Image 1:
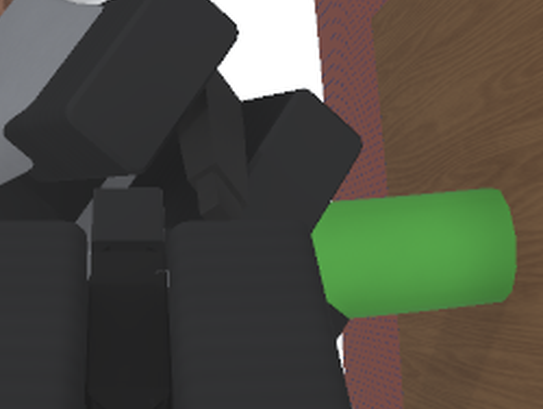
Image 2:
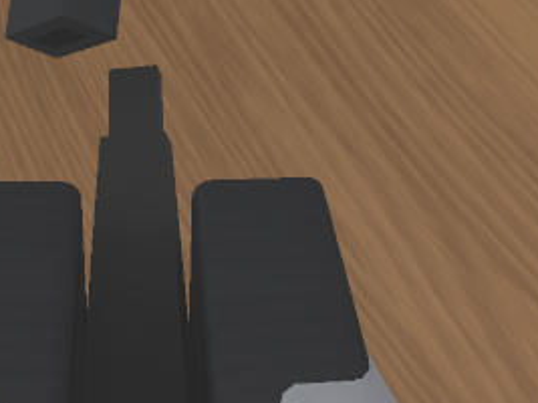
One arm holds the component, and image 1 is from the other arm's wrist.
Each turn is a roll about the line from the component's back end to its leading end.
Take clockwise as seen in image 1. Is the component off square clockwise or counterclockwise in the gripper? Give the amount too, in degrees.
12° clockwise
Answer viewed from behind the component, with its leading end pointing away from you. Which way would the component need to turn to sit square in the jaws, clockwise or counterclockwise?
clockwise
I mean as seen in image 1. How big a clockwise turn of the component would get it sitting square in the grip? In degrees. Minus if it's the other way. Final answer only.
-12
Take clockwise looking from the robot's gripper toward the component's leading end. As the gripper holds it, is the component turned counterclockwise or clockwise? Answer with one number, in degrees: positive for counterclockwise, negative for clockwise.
12
